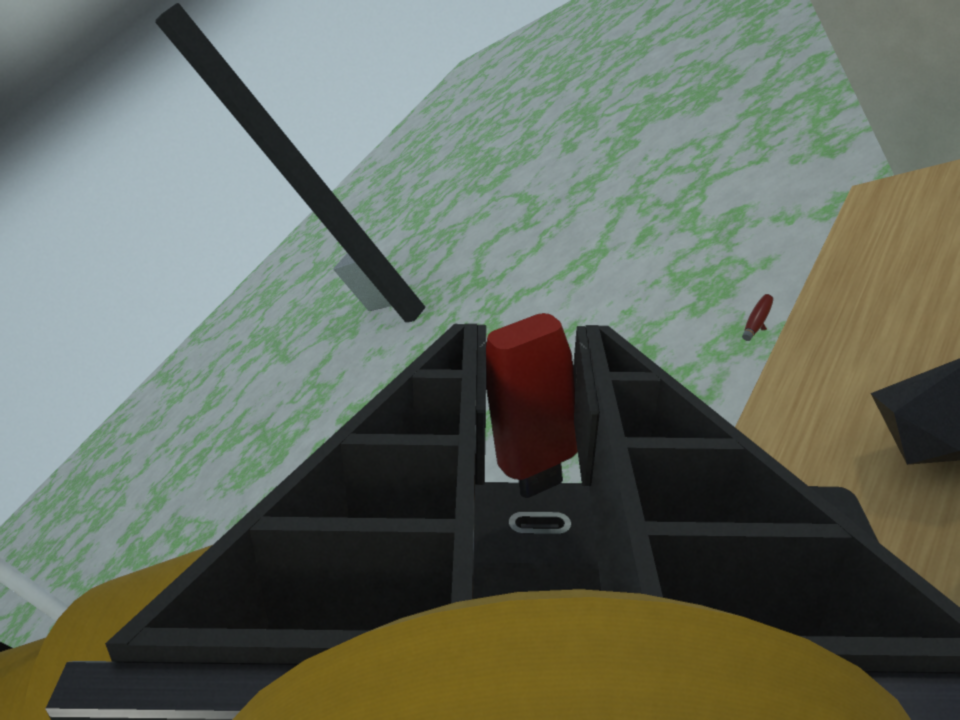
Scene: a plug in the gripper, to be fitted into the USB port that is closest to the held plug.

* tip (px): (541, 487)
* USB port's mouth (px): (539, 522)
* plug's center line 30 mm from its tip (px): (526, 345)
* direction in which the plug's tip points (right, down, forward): [0.12, 0.82, 0.56]
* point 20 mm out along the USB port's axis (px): (545, 436)
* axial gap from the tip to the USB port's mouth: 0.6 cm
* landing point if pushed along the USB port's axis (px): (540, 513)
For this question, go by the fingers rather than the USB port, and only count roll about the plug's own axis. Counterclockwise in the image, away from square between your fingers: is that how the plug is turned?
Yes
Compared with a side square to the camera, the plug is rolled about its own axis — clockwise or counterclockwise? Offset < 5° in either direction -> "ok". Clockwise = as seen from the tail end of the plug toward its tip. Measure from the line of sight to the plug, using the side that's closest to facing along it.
counterclockwise
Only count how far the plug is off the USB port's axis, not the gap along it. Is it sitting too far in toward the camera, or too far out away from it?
Too far out away from it
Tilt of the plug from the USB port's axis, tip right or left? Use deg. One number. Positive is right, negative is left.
7.6
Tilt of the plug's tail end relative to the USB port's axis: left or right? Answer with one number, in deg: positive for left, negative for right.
7.6
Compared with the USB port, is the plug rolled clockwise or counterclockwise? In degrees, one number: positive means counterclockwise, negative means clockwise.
27.2
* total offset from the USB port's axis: 0.2 cm
